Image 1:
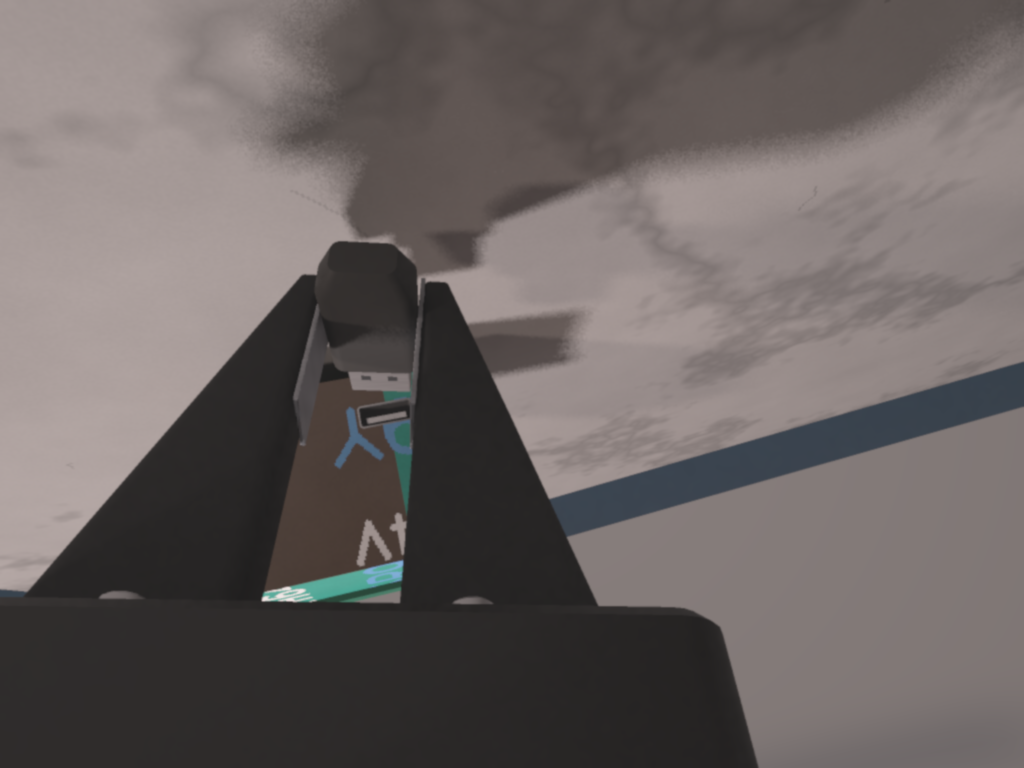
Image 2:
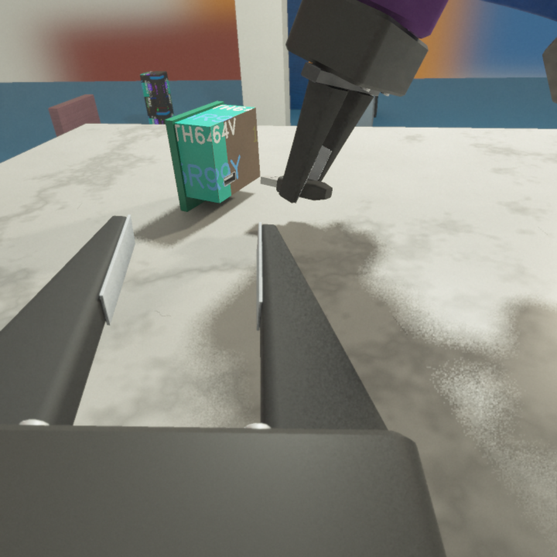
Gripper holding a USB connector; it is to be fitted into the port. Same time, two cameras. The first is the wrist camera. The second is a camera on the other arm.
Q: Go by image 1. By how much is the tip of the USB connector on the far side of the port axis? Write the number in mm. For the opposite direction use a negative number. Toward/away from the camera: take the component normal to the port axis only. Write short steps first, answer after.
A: Image 1: leading end at [382, 381], port at [385, 412]
Image 2: leading end at [265, 179], port at [229, 178]
Let g be the gap along the axis, d the offset away from image 1's camera, and s the offset to the right in image 1
s ≈ 0.2 mm
In image 1 it looks 6.6 mm out along the axis: 0.38 g + 0.93 d = 6.6
In image 2 it looks 21.0 mm out along the axis: 0.83 g + 0.2 d - 0.51 s = 21.0
Solving: g = 26.3 mm, d = -3.7 mm
Final answer: -3.7
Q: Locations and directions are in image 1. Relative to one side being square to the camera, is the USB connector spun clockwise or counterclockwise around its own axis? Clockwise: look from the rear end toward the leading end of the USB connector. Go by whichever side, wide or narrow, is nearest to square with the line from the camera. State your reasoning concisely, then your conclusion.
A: Across its leading end, its midline runs from [353, 380] to [411, 382]
Square to the camera, that would run from [353, 386] to [410, 377]
So it's rolled about 12° clockwise
Final answer: Clockwise
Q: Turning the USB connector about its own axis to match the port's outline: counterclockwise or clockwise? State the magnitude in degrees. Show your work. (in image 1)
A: Across its leading end, its midline runs from [353, 380] to [411, 382]
Matched to the port, that would run from [353, 386] to [410, 376]
So it's rolled about 14° clockwise
Final answer: 14 degrees counterclockwise
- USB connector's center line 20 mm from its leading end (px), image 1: [374, 331]
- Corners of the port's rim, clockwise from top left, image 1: [358, 408], [409, 398], [413, 417], [361, 427]
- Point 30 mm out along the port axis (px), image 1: [378, 359]
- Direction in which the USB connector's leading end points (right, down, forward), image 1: [-0.08, 0.48, 0.87]
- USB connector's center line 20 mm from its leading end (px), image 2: [294, 185]
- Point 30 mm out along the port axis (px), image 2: [270, 185]
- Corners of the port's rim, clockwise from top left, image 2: [223, 178], [234, 171], [235, 179], [224, 186]
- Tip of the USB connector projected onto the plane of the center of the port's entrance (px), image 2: [229, 173]
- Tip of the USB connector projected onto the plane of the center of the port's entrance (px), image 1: [388, 426]
